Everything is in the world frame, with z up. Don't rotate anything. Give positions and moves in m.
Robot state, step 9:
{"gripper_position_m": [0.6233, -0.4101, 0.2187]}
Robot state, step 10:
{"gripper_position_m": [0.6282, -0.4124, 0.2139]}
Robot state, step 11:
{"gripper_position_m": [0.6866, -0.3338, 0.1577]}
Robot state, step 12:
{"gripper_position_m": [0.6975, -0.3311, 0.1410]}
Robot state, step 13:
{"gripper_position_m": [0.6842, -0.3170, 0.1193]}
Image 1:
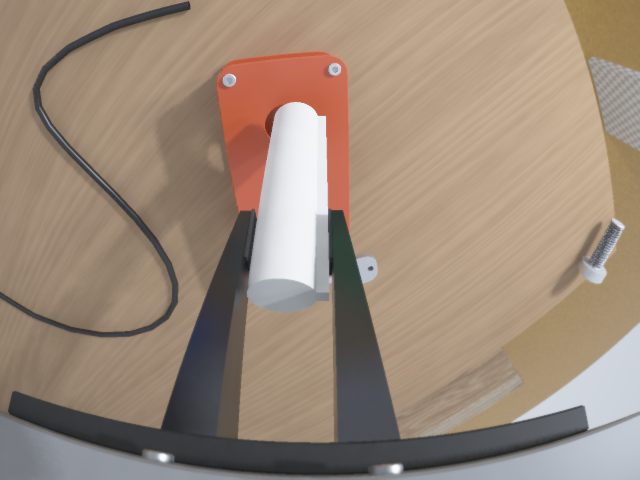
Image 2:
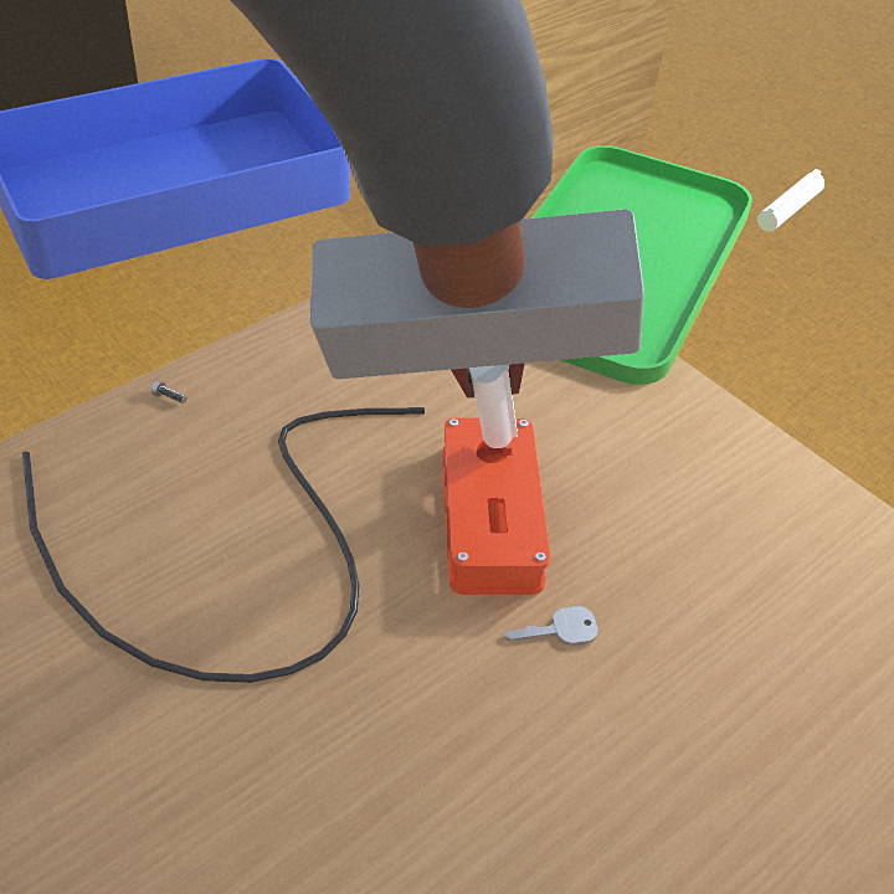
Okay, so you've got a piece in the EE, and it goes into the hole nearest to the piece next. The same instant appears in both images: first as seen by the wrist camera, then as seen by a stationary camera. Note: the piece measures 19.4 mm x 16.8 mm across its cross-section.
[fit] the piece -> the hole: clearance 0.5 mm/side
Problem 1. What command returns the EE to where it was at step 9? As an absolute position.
[0.6233, -0.4101, 0.2187]
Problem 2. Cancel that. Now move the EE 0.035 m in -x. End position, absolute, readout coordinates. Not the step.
[0.6492, -0.3170, 0.1193]
